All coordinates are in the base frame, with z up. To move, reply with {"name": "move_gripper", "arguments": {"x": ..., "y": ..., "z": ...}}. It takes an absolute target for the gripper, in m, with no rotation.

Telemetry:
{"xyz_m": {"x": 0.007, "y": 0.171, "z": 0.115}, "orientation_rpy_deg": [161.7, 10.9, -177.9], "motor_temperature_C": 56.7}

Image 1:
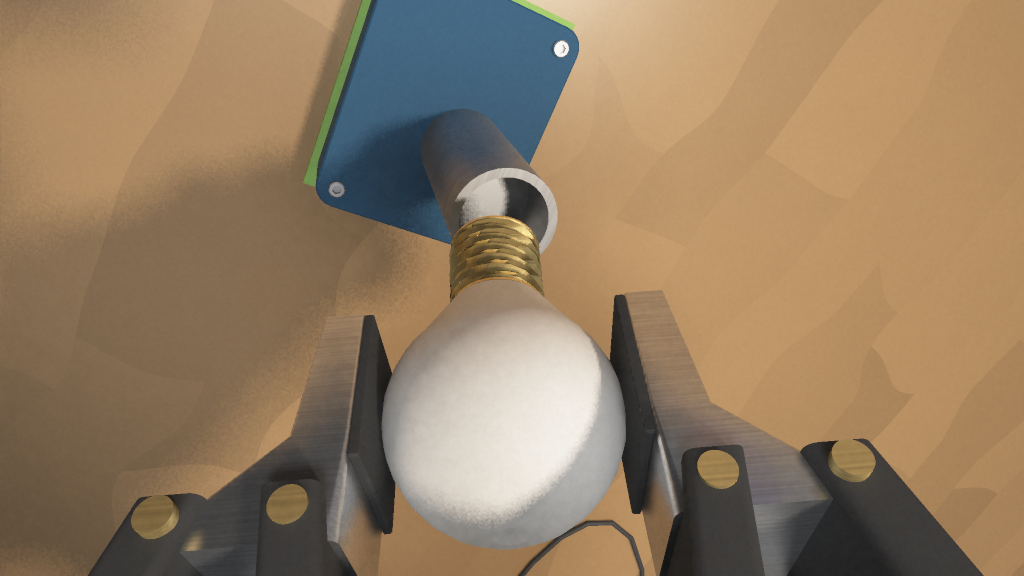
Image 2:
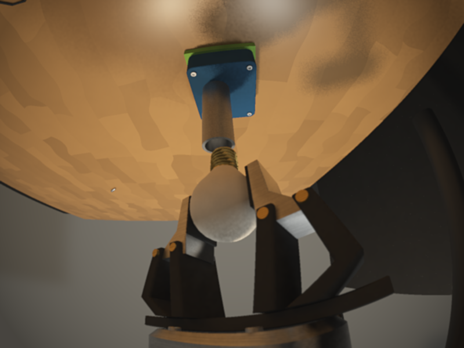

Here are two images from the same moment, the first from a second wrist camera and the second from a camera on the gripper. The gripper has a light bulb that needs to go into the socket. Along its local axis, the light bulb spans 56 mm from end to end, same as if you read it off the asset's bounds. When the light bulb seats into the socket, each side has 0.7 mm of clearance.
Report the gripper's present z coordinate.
0.115 m
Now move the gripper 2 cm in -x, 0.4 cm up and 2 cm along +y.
{"name": "move_gripper", "arguments": {"x": -0.013, "y": 0.191, "z": 0.119}}
